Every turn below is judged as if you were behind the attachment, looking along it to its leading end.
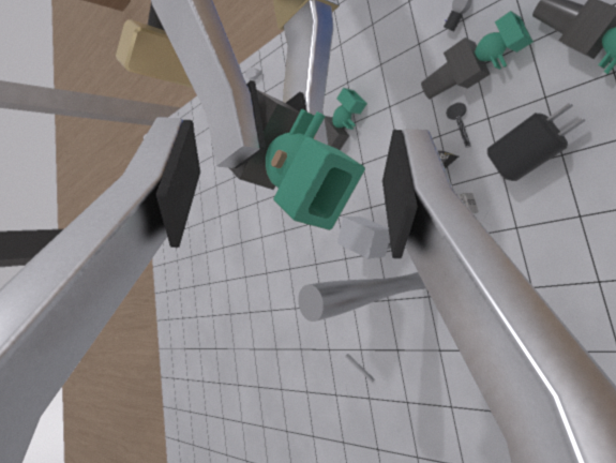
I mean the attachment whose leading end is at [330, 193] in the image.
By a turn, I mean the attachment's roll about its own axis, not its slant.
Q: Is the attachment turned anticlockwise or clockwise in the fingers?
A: Anticlockwise
